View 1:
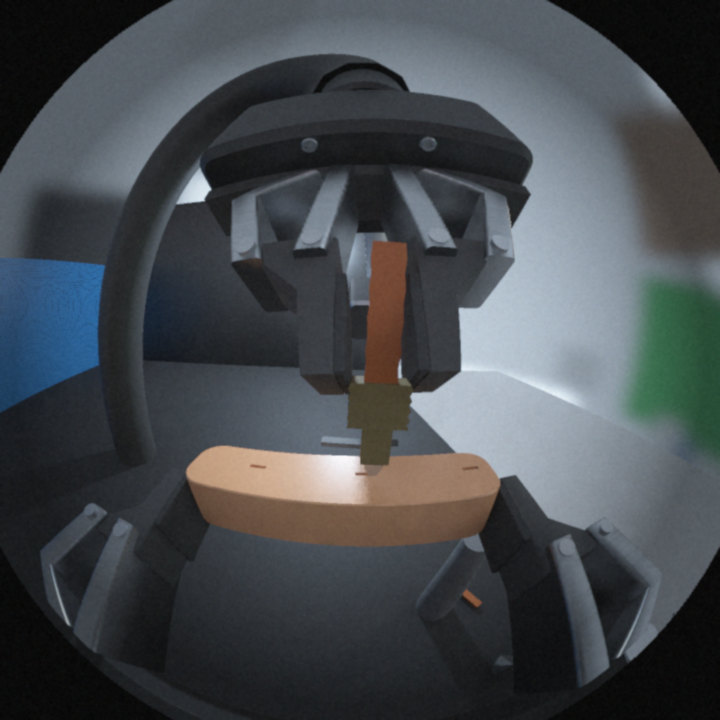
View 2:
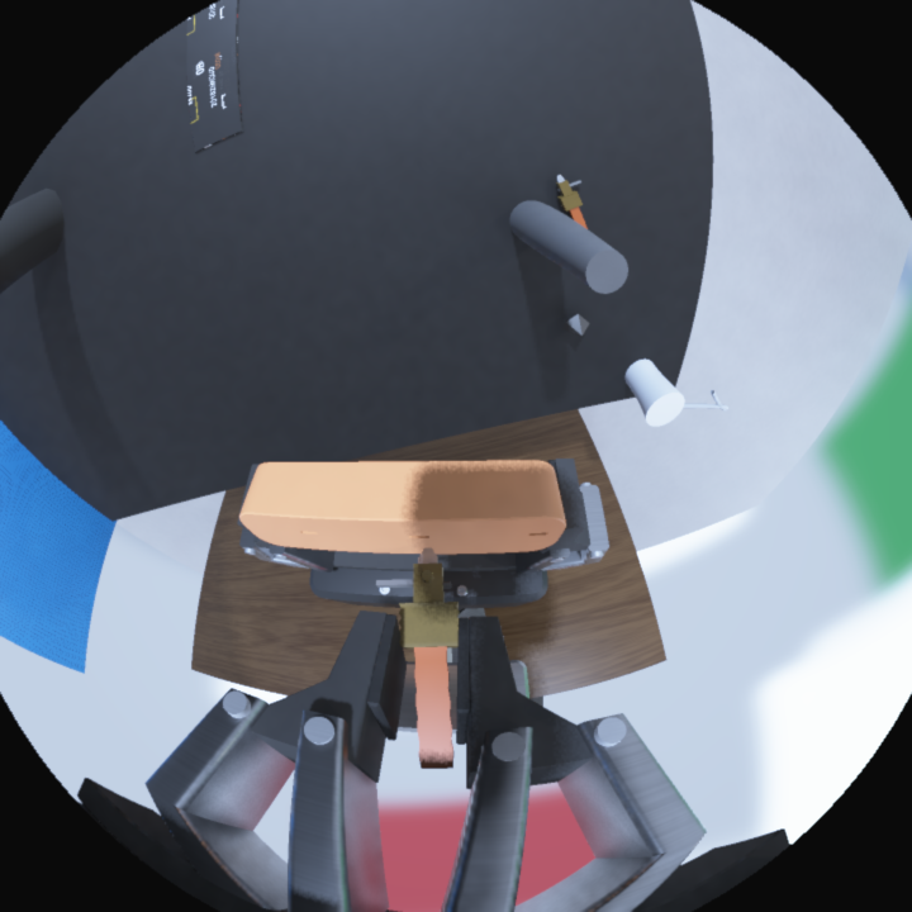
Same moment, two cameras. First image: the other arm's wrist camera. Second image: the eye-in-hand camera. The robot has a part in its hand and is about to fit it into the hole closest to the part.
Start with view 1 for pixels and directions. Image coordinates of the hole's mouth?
(364, 473)
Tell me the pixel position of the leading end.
(372, 475)
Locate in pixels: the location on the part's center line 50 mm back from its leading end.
(388, 252)
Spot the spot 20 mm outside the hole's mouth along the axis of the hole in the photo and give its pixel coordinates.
(365, 401)
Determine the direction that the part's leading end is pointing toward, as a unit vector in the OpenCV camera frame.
[-0.05, 0.98, 0.21]
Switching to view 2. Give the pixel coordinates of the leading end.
(427, 548)
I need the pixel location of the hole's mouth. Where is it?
(419, 536)
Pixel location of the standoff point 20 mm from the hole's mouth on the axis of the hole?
(415, 620)
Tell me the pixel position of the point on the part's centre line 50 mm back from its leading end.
(437, 759)
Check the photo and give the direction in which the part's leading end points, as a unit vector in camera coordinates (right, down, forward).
[-0.06, -0.78, 0.62]
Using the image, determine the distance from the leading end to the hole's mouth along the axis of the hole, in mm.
1.7 mm
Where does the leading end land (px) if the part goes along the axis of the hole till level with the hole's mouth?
(428, 541)
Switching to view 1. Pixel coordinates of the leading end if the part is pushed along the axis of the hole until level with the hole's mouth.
(372, 480)
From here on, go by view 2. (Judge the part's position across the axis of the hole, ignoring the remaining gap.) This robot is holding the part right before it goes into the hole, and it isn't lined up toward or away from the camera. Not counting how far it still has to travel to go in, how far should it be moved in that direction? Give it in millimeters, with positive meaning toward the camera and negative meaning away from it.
+2.6 mm
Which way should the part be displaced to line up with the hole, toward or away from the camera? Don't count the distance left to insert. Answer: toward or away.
toward
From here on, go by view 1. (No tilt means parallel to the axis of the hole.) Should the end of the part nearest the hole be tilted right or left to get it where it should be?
right
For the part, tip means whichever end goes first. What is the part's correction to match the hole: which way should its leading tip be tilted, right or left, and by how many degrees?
Right, 3 degrees
